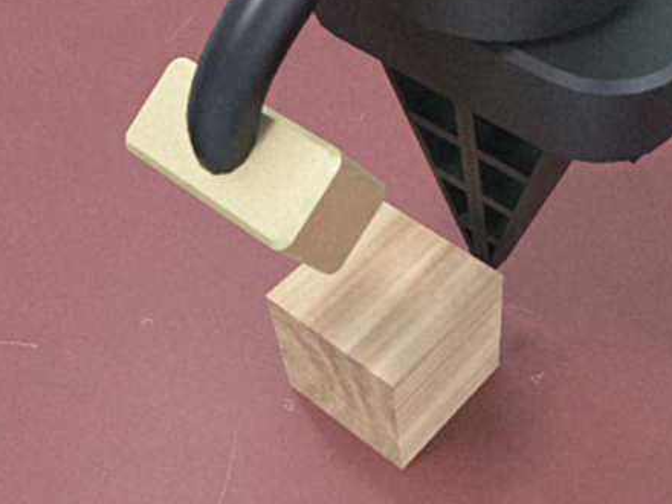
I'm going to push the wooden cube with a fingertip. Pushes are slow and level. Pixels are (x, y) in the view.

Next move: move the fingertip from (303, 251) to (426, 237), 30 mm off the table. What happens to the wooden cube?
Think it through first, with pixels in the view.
In the view, it goes mostly right.
The center of mass is at (390, 333). Projected to the push's height, it's at (389, 325).
The push's line passes above the center of mass.
Pushing right, above the center of mass, turns it clockwise.
Answer: It slides, and turns clockwise by about 30° (seen from above).
